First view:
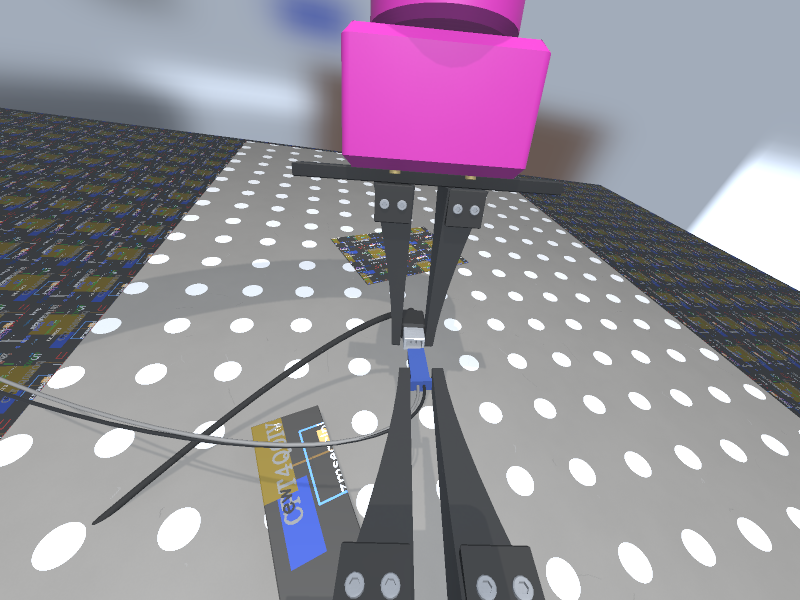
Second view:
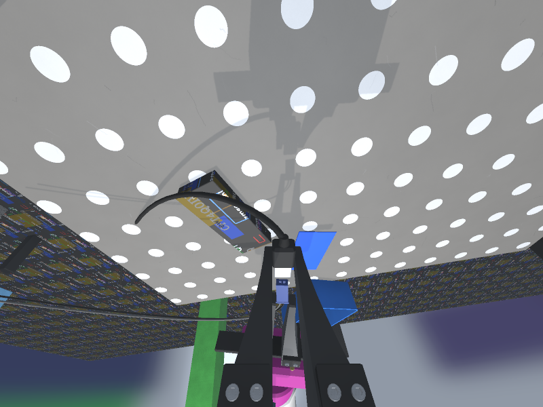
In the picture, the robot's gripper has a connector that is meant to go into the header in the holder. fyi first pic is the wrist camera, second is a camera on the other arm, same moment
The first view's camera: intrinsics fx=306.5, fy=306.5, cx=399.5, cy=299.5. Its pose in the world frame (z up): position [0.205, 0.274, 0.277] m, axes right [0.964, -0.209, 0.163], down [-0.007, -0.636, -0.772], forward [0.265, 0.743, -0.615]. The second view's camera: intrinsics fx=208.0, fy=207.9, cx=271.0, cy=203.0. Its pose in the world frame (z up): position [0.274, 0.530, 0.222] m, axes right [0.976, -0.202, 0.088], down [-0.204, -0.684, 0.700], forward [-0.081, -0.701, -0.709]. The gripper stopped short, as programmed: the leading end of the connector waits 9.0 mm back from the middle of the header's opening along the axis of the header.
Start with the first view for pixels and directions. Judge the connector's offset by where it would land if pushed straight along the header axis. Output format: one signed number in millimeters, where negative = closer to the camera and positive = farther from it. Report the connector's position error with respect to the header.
-2.0
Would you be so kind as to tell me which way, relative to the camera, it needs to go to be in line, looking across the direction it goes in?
Away from the camera
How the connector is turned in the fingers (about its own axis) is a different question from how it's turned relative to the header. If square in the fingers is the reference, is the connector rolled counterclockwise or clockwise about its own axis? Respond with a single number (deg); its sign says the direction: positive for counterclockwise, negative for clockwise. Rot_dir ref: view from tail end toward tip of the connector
0.0
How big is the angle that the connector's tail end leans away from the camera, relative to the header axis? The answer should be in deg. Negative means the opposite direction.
0.4
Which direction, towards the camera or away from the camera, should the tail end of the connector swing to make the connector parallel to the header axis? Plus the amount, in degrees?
0.4 degrees towards
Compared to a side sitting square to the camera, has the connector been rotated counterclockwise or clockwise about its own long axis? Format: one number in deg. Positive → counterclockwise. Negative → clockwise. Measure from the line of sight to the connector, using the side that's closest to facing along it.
-8.6
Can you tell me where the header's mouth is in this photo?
(414, 344)
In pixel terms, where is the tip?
(415, 352)
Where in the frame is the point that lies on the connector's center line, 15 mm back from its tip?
(418, 371)
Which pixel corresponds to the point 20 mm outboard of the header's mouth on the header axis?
(416, 368)
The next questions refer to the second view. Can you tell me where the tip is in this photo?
(282, 282)
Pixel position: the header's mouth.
(282, 272)
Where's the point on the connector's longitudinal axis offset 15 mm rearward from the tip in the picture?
(282, 293)
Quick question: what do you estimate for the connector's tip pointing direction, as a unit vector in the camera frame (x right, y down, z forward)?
[-0.04, -0.81, -0.59]
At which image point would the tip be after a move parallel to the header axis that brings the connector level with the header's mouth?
(282, 274)
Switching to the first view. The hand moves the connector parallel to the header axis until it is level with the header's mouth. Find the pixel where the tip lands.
(414, 341)
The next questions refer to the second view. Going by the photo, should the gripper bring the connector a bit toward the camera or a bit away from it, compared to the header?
A bit away from the camera, 2.0 mm.
